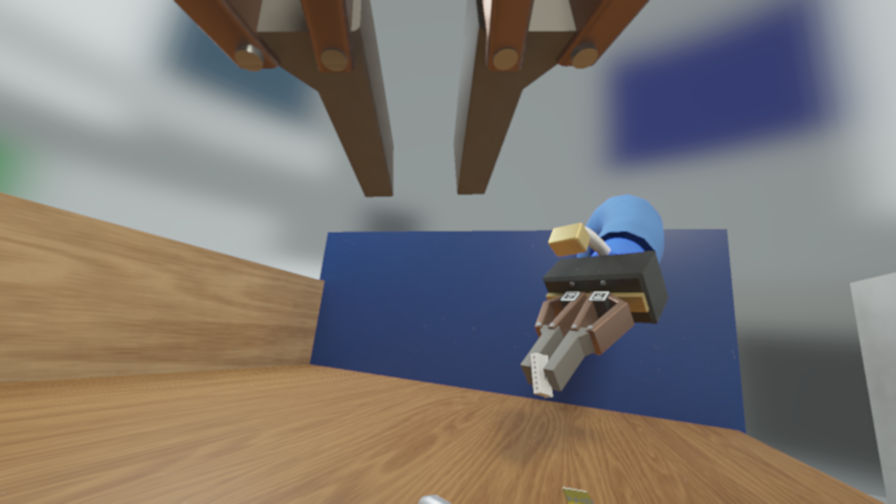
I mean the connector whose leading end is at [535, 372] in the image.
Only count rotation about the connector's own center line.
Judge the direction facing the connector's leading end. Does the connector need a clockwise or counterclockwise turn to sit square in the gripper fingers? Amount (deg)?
Clockwise, 17°
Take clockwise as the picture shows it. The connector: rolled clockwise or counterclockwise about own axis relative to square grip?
Counterclockwise
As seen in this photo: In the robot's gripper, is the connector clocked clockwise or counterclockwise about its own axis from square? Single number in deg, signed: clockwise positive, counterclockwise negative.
-17
